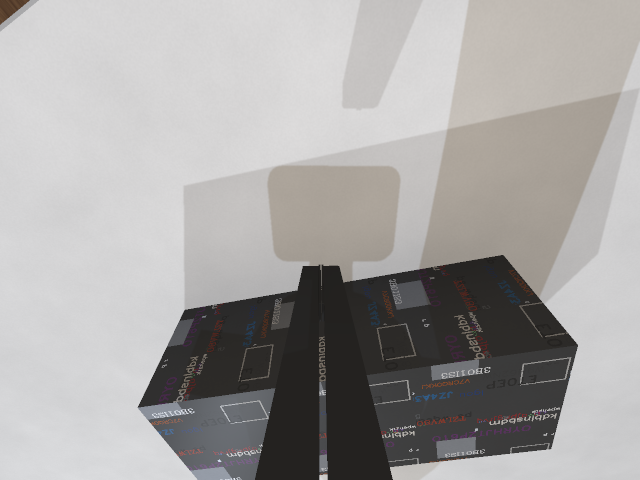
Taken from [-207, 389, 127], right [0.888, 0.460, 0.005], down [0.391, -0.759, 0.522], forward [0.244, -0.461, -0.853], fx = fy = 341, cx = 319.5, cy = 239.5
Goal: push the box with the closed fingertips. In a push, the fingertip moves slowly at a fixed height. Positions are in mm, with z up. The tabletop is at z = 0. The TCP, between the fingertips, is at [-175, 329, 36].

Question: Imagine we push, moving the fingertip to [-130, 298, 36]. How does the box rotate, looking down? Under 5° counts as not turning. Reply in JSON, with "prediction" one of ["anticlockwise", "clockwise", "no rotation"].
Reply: {"prediction": "clockwise"}

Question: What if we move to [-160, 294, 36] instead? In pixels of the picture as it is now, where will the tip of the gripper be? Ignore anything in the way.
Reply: [313, 351]

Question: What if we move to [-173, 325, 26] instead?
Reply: [320, 265]

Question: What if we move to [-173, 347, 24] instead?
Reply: [349, 214]

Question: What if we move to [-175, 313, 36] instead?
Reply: [298, 305]
